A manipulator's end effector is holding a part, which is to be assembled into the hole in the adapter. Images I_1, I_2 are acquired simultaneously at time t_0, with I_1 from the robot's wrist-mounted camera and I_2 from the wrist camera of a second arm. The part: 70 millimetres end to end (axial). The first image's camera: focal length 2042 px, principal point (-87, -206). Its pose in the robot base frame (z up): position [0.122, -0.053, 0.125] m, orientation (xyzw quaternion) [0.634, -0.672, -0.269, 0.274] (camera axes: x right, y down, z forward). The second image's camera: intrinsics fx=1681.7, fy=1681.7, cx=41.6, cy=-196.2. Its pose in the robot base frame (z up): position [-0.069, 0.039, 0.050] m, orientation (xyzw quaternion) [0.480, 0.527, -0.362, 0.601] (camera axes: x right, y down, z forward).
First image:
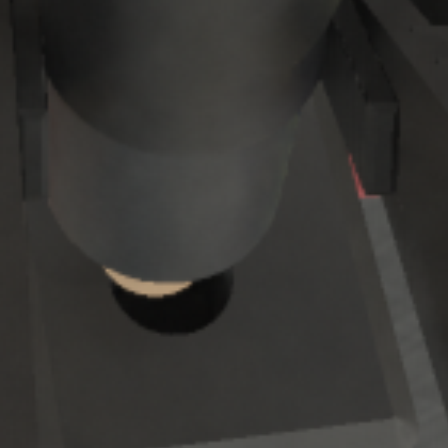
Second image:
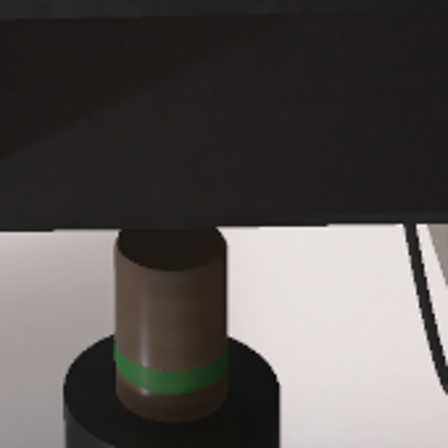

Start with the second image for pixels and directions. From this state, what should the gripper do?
Shift the part 2 mm away from the camera. Then push it straight in.
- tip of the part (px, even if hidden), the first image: (152, 243)
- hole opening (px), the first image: (170, 275)
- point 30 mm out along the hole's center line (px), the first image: (200, 84)
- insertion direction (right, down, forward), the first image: [0.04, 0.58, 0.81]
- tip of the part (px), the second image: (170, 241)
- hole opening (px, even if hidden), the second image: (165, 156)
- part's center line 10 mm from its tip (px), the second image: (171, 363)
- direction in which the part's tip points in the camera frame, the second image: [-0.03, -0.96, -0.28]
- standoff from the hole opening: 6 mm
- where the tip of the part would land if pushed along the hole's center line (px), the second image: (170, 168)
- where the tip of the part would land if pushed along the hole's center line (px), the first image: (147, 275)
